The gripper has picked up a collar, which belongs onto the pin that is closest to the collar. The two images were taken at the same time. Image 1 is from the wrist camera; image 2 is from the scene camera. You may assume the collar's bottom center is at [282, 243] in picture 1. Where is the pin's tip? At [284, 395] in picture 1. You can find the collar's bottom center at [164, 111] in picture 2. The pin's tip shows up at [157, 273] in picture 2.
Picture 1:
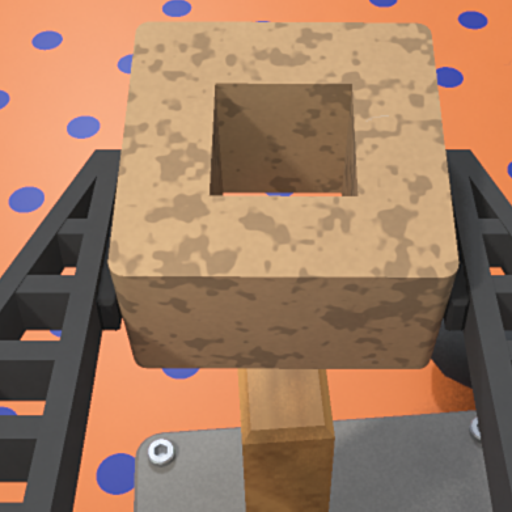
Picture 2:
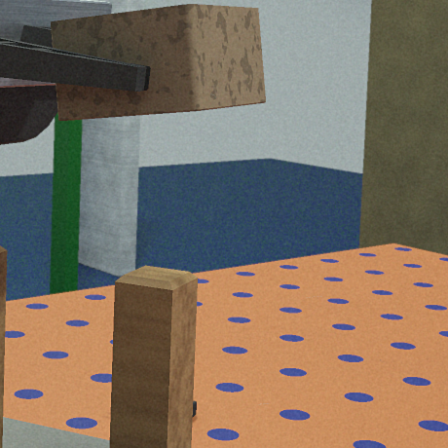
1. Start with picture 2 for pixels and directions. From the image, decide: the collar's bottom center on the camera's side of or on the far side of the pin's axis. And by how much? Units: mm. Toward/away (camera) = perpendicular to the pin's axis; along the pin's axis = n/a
far side, 0.3 mm
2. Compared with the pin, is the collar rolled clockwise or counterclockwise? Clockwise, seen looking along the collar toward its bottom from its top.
clockwise
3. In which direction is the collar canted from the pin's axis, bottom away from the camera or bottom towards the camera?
towards
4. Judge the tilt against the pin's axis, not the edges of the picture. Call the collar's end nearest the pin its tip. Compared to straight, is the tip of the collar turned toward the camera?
Yes
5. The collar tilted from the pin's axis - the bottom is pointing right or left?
right
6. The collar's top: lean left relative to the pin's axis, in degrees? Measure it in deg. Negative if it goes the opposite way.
7
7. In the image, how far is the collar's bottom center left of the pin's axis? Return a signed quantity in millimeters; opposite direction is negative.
-0.4
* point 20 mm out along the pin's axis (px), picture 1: [285, 318]
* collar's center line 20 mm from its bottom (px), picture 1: [283, 144]
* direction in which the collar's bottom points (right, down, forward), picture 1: [-0.01, 0.57, 0.82]
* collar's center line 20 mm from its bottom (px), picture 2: [157, 20]
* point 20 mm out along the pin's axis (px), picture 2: [160, 183]
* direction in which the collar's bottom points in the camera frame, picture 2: [0.08, 1.00, 0.02]
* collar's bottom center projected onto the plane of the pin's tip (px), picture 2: [159, 272]
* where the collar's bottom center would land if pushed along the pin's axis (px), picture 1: [281, 394]
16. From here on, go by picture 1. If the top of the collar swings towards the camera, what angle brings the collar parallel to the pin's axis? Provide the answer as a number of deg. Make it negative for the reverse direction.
-8
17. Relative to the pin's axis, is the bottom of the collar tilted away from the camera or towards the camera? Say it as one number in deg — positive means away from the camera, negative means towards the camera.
8
